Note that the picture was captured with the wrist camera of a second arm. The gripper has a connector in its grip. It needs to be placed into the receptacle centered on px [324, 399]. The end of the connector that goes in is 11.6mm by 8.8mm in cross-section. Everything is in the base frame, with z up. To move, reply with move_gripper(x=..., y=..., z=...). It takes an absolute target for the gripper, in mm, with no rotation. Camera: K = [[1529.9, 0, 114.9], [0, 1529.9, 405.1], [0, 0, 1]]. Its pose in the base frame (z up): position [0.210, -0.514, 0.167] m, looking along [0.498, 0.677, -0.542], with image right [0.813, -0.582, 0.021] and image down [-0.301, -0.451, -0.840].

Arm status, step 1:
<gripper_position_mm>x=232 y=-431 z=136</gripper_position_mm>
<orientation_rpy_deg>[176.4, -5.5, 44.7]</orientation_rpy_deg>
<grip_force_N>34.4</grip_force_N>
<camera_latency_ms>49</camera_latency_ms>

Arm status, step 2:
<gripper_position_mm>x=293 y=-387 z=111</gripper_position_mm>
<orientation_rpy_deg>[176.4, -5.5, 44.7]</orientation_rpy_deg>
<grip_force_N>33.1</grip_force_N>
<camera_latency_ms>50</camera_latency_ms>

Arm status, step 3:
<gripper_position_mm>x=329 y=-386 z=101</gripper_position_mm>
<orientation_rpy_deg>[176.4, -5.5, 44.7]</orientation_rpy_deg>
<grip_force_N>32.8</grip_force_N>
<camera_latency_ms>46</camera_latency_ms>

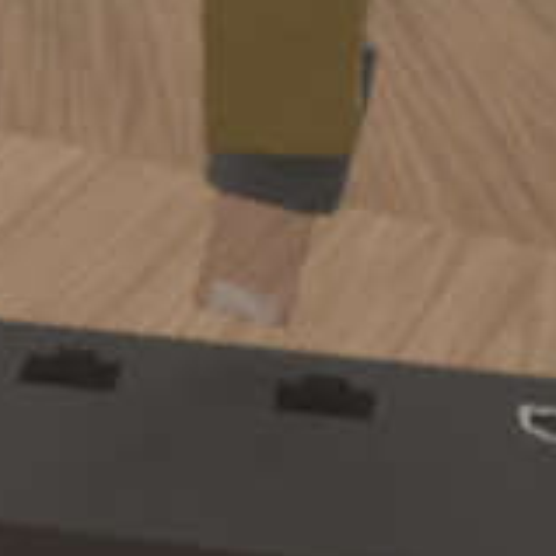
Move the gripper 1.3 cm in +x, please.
move_gripper(x=342, y=-386, z=101)
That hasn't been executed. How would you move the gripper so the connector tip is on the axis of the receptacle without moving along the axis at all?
move_gripper(x=332, y=-400, z=101)
